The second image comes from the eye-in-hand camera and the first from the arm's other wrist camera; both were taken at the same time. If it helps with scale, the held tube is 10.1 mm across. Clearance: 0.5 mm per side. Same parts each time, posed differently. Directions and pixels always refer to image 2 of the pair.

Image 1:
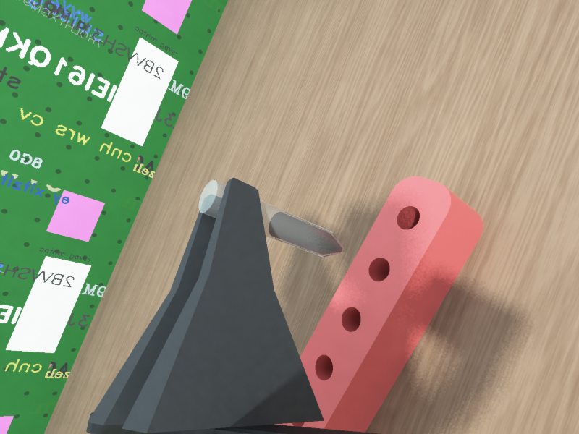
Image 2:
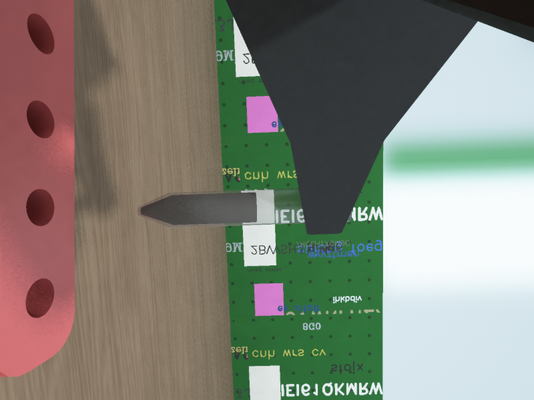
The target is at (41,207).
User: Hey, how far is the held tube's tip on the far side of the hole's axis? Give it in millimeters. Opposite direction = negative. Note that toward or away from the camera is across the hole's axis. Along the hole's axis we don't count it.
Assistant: -2.5
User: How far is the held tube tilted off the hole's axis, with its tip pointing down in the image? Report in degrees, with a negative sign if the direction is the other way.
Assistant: 0
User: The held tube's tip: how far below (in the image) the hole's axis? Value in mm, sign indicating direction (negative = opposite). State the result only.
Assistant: 2.0
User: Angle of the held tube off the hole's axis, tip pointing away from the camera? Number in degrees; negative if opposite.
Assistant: 0

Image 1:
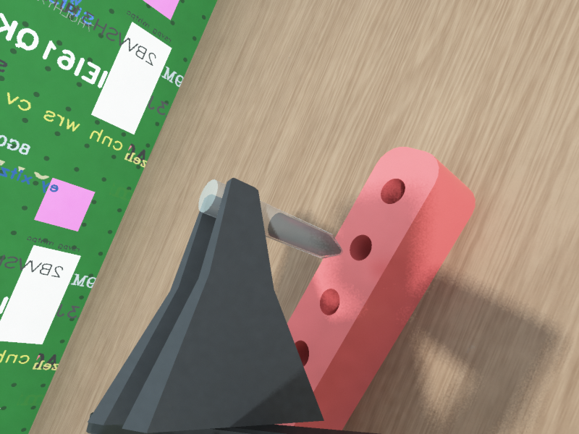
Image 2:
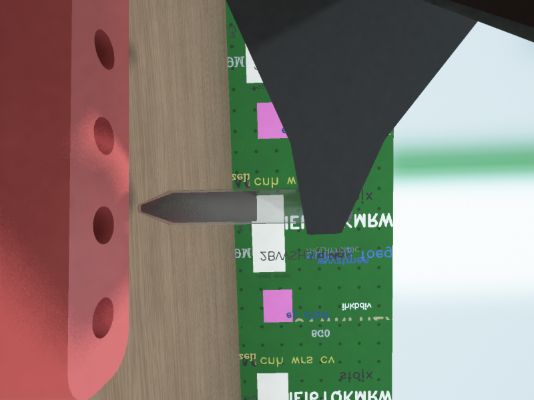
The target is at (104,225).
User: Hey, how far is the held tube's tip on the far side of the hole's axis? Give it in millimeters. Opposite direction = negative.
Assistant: -1.6
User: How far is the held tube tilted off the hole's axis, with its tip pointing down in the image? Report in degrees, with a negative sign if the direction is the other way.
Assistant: -1
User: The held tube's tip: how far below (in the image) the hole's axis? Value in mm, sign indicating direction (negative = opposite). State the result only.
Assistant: -4.6
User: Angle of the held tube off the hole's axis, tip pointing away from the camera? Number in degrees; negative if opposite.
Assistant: 0

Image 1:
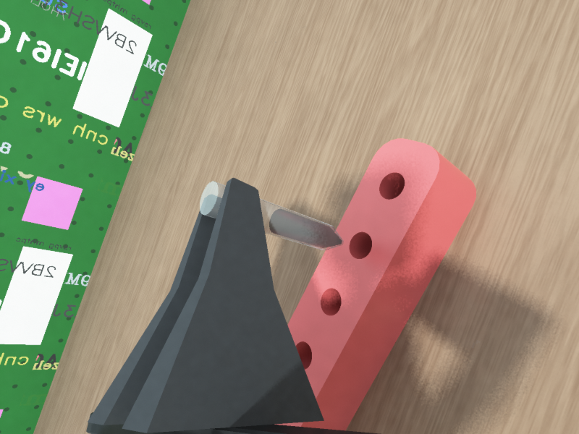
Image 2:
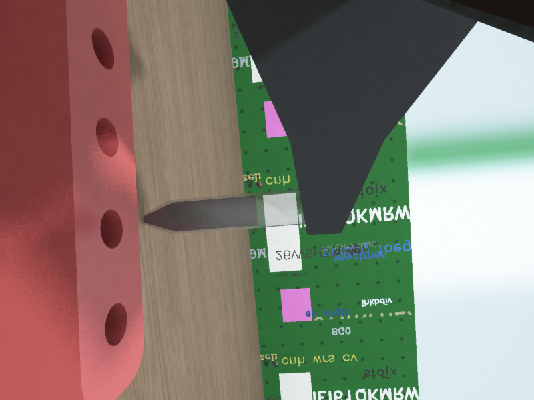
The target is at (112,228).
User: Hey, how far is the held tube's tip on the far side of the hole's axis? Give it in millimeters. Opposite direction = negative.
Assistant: 3.5
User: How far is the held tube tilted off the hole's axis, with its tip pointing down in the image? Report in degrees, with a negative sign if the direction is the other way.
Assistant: 0
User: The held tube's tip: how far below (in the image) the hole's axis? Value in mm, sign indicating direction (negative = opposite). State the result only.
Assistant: -2.0
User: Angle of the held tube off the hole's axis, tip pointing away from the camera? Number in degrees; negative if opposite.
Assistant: 0

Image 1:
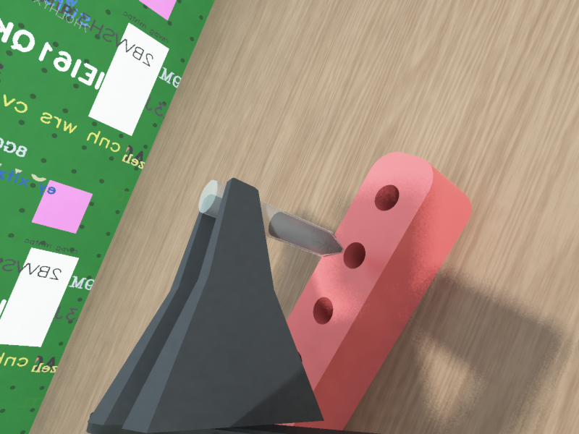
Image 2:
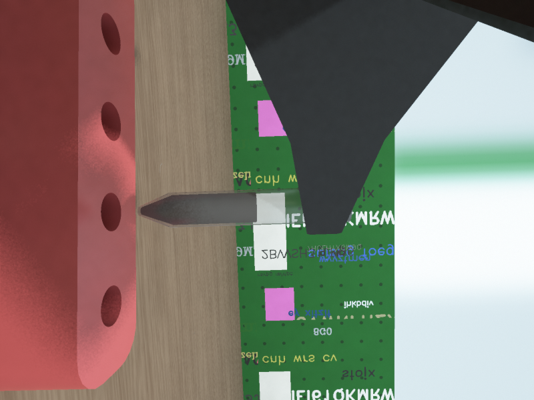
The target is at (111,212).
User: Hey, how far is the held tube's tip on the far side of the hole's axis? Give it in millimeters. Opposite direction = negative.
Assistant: 0.0
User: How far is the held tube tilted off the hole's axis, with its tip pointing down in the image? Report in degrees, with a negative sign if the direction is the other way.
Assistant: 0
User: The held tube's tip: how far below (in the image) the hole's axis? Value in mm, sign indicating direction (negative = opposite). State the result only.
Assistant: 0.0
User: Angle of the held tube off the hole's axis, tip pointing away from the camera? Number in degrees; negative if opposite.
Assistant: 0

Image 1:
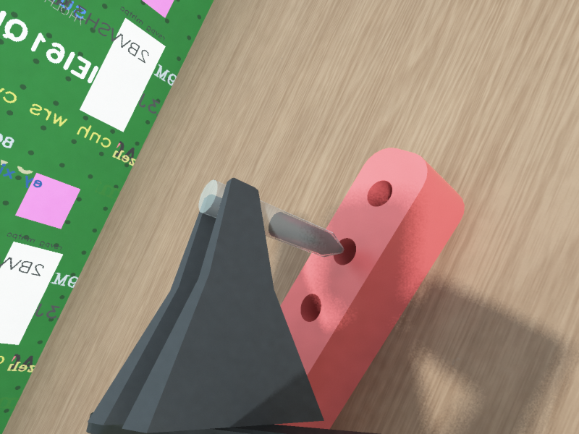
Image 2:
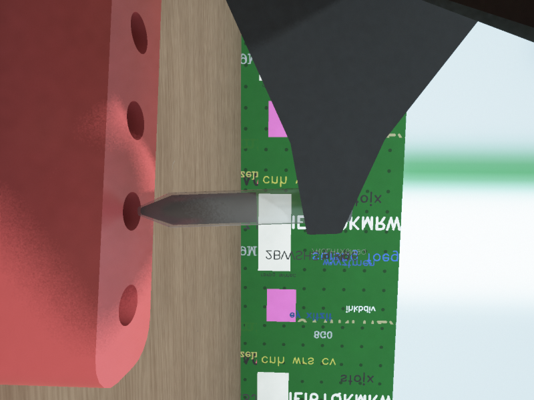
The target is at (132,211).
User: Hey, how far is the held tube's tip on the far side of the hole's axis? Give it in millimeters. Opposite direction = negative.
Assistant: -0.1
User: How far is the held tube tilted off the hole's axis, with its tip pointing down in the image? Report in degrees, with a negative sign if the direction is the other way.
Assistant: 3
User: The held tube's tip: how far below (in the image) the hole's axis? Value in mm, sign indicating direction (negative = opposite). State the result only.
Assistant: -0.1
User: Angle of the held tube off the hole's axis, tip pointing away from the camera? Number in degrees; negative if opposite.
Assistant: -1

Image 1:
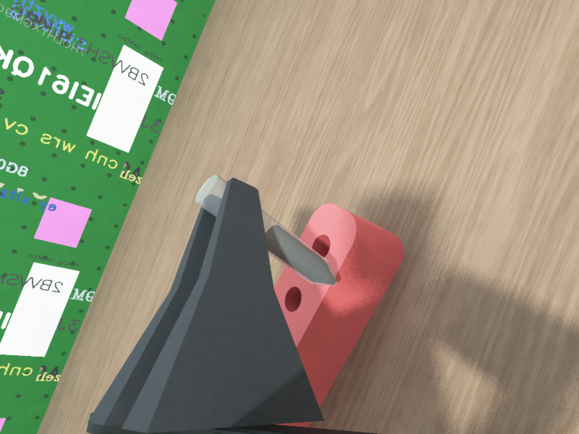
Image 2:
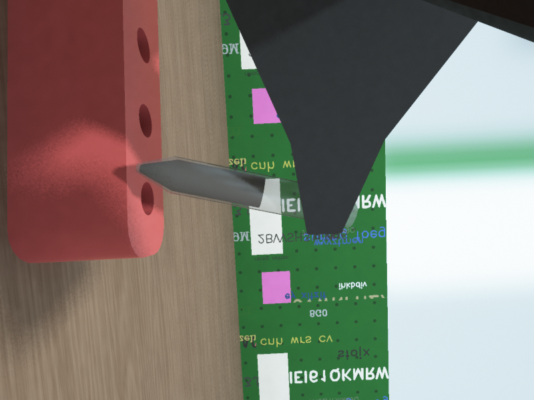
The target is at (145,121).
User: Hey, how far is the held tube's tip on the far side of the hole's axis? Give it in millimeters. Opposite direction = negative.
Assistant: -26.9
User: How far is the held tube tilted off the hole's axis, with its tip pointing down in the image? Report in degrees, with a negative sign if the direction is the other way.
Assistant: -15
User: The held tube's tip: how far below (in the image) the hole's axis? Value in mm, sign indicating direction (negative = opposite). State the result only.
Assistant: 13.4
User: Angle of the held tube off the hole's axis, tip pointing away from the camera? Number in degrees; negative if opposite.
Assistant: -4
